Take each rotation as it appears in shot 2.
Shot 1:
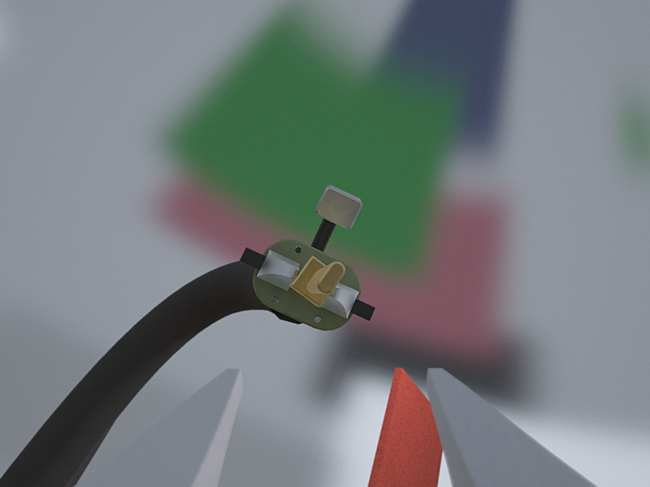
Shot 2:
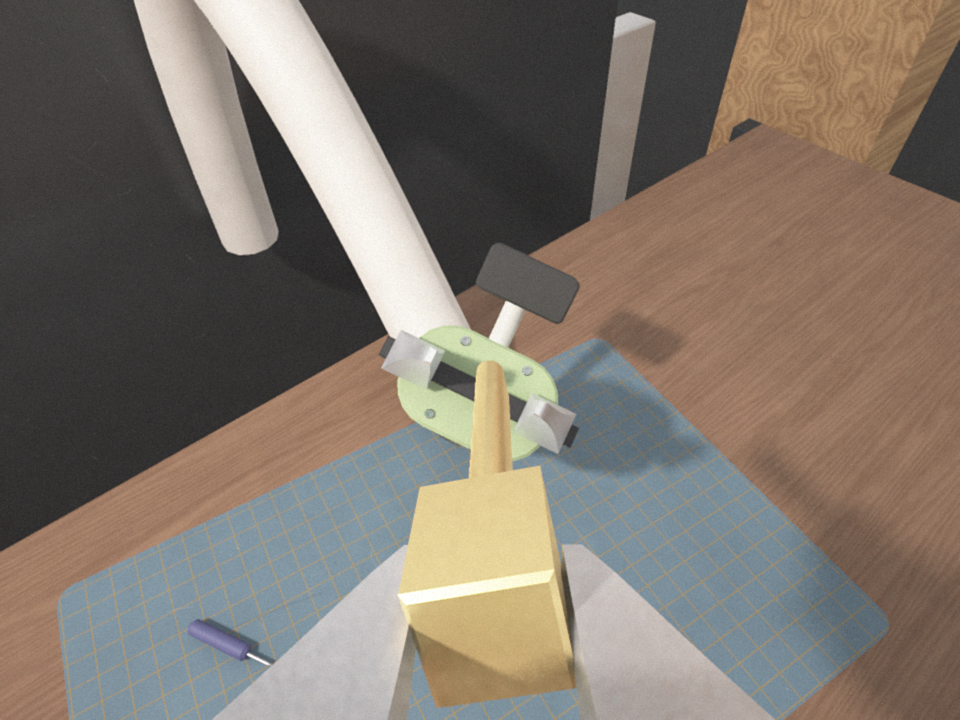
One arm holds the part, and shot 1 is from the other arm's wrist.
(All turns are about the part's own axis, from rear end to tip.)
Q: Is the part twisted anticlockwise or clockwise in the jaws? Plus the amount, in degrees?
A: 11.3° anticlockwise
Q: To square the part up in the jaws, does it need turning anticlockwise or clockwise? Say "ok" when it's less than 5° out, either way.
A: Clockwise
